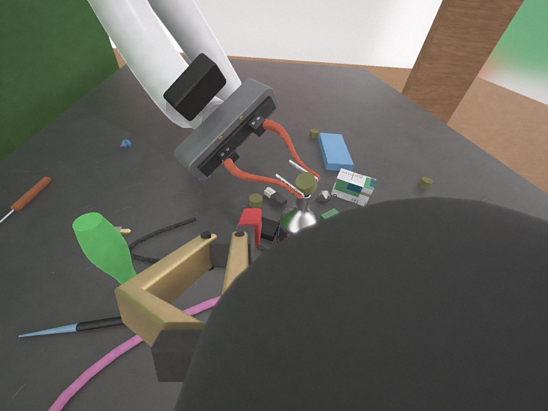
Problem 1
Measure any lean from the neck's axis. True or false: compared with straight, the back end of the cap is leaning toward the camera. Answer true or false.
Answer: true
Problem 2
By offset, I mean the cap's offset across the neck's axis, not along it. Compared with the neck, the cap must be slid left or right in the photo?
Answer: Left
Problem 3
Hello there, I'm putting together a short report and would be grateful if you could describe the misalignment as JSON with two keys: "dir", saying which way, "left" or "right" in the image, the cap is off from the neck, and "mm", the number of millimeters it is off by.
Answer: {"dir": "right", "mm": 2}
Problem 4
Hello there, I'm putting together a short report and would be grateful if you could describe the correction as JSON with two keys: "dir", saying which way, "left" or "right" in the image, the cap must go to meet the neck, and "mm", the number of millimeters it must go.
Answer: {"dir": "left", "mm": 2}
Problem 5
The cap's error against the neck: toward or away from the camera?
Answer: Toward
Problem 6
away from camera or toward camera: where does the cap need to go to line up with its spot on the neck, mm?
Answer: away from camera, 4 mm
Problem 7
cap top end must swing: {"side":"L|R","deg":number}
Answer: {"side":"R","deg":18}
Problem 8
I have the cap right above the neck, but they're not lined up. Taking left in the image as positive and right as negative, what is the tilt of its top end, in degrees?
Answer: 18°
